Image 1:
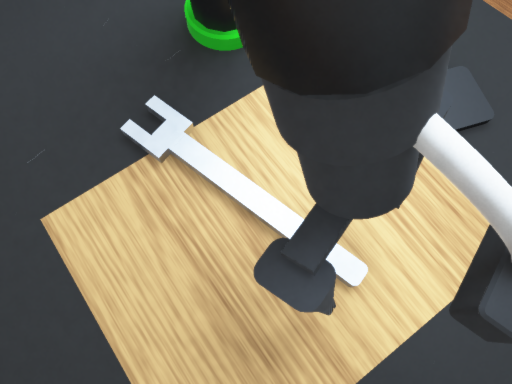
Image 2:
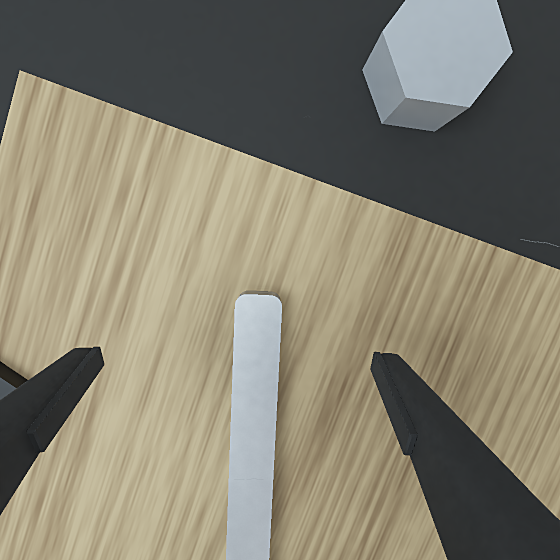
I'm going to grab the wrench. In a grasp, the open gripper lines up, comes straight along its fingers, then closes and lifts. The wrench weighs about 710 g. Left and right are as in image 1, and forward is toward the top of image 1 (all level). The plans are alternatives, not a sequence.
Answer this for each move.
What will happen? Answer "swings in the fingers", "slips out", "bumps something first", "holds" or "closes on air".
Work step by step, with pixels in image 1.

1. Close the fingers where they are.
Open fingertips: (331, 303) and (393, 207)
Their height above the table: 55 mm
Way in: clear.
Between the pads: nothing. They close 43 mm short of it.
Answer: closes on air

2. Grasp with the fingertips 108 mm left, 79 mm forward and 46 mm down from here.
Open fingertips: (199, 217) and (259, 145)
Their height above the table: 9 mm
Way in: clear.
The fingers overlap it by 6 mm from their tips.
Width at the pads: 22 mm
Once gripped, the pads press on it head-on.
Weight: about 710 g
Center of mass: (232, 183)
The pads can hold that.
Answer: holds

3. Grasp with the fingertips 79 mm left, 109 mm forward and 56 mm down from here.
Open fingertips: (231, 191) and (286, 124)
Their height above the table: -1 mm
Way in: a finger hits the wrench at (223, 181).
Answer: bumps something first

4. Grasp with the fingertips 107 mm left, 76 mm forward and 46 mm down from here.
Open fingertips: (200, 221) and (261, 147)
Their height above the table: 9 mm
Way in: clear.
The fingers overlap it by 6 mm from their tips.
Width at the pads: 22 mm
Once gripped, the pads press on it head-on.
Weight: about 710 g
Center of mass: (232, 183)
The pads can hold that.
Answer: holds

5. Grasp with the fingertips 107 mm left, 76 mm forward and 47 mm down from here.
Open fingertips: (200, 221) and (260, 148)
Their height above the table: 8 mm
Way in: clear.
The fingers overlap it by 7 mm from their tips.
Width at the pads: 22 mm
Once gripped, the pads press on it head-on.
Weight: about 710 g
Center of mass: (232, 183)
The pads can hold that.
Answer: holds

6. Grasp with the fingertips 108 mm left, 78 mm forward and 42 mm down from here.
Open fingertips: (199, 217) and (260, 143)
Their height above the table: 12 mm
Way in: clear.
The fingers overlap it by 2 mm from their tips.
Width at the pads: 22 mm
Once gripped, the pads press on it head-on.
Weight: about 710 g
Center of mass: (232, 183)
The pads can hold that.
Answer: holds
